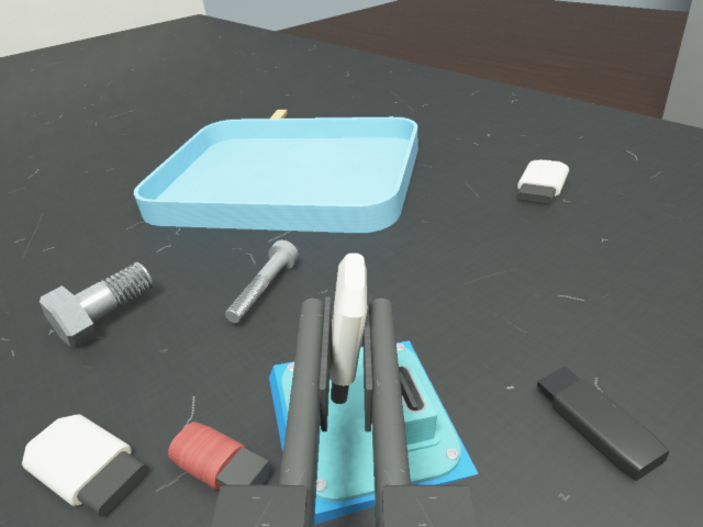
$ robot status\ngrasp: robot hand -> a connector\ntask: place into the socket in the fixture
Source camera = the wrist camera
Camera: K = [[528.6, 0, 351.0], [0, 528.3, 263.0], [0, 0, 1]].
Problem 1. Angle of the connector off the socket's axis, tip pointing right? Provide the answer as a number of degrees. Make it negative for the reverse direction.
-6
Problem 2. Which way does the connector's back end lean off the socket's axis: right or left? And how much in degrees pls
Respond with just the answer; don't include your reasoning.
right, 6°
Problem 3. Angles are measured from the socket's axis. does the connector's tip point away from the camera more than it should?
yes
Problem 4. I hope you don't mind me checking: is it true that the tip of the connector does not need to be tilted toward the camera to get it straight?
No
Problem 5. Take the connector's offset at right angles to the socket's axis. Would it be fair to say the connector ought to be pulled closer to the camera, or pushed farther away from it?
pushed
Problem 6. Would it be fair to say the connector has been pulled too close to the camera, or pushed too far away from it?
pulled
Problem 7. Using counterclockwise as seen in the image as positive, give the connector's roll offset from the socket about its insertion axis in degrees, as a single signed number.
-15
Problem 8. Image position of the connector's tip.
(339, 379)
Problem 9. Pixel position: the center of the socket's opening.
(407, 387)
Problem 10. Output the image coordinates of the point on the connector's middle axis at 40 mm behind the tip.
(351, 289)
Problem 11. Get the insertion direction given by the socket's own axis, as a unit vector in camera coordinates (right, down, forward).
[0.00, 0.83, 0.56]
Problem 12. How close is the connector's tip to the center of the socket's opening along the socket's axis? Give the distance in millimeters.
9.7 mm
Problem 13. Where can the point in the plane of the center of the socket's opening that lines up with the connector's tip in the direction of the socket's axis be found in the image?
(339, 399)
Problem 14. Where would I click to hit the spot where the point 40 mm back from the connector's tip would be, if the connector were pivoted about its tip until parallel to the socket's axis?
(337, 283)
